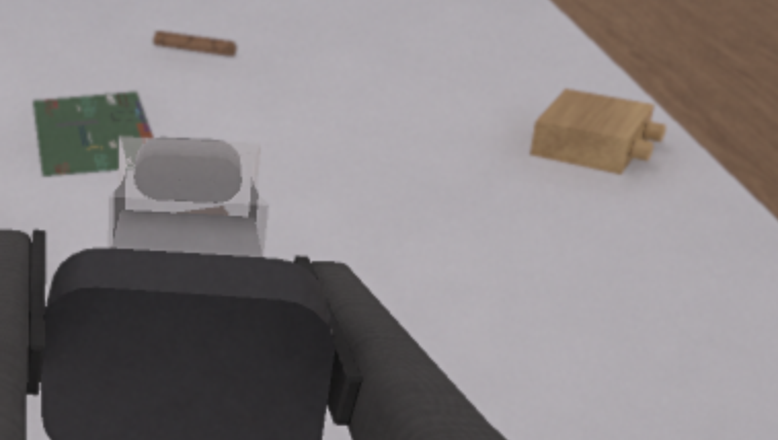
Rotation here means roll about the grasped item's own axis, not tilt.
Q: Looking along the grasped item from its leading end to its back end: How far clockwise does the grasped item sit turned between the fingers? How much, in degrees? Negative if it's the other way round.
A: 6
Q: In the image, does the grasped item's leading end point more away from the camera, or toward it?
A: away
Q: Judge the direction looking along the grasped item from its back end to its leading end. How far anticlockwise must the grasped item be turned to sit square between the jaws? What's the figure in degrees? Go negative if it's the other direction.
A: -6
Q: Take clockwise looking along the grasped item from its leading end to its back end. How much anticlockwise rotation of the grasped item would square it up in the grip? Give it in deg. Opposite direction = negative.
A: 6
